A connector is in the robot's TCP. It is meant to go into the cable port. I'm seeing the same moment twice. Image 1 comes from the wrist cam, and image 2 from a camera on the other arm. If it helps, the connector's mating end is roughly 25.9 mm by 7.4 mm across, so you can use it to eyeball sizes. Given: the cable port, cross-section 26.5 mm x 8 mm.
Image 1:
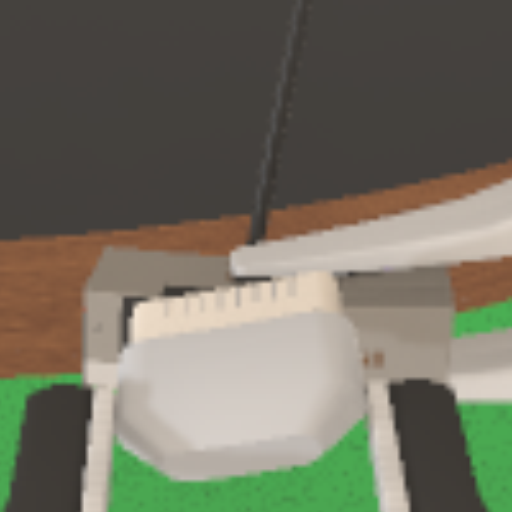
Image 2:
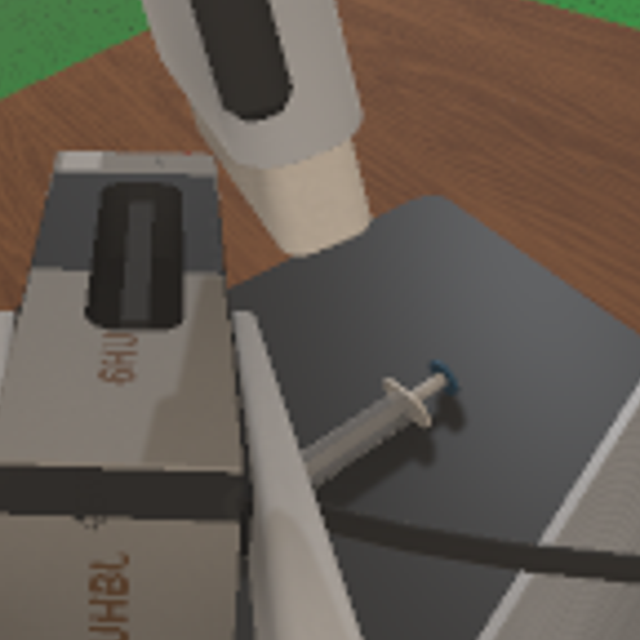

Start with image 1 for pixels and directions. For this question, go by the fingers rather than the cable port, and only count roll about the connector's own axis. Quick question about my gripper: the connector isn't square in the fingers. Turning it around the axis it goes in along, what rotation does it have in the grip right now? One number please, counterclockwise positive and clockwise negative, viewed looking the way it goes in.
14°
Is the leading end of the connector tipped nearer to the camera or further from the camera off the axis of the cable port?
Nearer
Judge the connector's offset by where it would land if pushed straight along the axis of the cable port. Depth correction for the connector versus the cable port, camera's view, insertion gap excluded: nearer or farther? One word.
farther
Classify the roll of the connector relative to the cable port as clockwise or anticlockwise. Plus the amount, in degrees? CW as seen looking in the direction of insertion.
Anticlockwise, 15°
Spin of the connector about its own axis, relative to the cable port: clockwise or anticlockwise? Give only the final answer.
Anticlockwise
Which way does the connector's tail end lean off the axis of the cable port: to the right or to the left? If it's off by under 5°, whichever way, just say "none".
Right
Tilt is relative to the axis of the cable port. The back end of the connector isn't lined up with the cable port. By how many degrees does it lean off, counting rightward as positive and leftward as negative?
+9°
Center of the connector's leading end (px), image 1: (236, 305)
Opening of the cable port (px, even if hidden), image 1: (235, 348)
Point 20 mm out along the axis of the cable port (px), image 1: (219, 421)
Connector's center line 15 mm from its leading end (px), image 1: (239, 387)
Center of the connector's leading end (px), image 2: (275, 169)
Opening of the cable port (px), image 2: (138, 247)
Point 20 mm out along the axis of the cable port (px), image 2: (141, 33)
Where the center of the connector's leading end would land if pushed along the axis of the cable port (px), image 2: (270, 253)
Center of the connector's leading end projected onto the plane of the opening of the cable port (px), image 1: (241, 279)
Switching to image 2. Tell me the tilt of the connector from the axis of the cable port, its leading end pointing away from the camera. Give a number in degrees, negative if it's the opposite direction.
8
